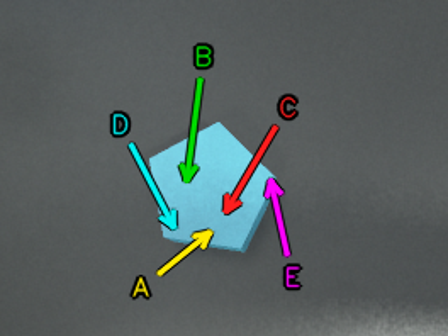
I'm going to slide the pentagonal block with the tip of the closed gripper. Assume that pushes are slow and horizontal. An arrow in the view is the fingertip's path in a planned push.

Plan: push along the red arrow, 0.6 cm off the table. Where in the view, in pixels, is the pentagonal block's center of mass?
(213, 194)

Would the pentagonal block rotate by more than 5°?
Yes.
